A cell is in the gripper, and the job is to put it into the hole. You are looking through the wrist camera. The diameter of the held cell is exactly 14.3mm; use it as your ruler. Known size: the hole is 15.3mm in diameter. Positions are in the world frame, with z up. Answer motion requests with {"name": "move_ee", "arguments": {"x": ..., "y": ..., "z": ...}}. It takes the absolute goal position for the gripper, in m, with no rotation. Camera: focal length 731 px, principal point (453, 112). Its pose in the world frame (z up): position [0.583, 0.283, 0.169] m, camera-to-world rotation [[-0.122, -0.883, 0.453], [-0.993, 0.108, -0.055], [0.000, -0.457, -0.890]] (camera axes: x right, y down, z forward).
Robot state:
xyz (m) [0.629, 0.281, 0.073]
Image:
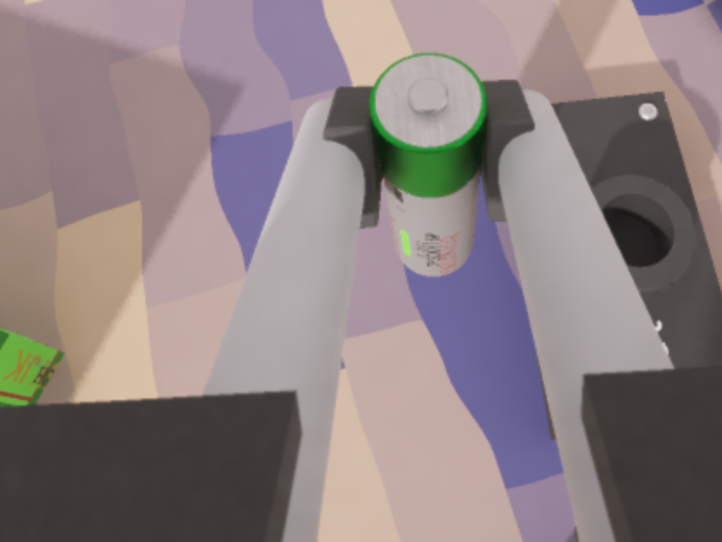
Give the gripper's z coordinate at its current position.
0.073
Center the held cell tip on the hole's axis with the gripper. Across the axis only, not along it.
{"name": "move_ee", "arguments": {"x": 0.630, "y": 0.241, "z": 0.073}}
